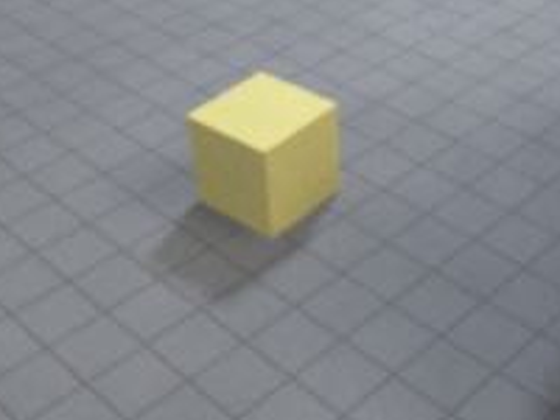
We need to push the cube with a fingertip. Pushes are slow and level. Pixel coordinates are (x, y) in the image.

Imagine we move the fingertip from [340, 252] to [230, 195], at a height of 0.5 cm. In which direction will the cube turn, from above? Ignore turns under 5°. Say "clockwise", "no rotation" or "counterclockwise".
clockwise
